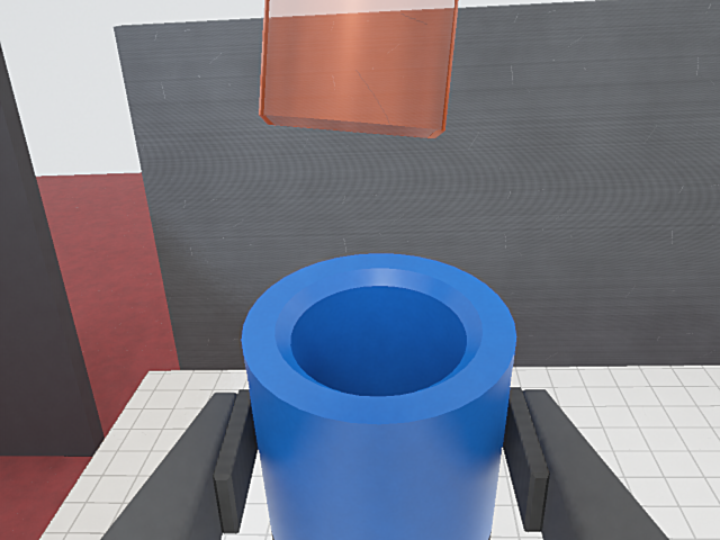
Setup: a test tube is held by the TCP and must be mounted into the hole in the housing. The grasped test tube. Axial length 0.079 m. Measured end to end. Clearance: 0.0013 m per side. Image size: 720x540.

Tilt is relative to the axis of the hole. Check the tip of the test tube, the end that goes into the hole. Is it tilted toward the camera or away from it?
Toward the camera

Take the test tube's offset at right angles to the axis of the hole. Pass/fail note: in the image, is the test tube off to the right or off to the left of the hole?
Off to the left

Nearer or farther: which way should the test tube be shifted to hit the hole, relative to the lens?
Nearer

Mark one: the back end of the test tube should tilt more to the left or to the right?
left
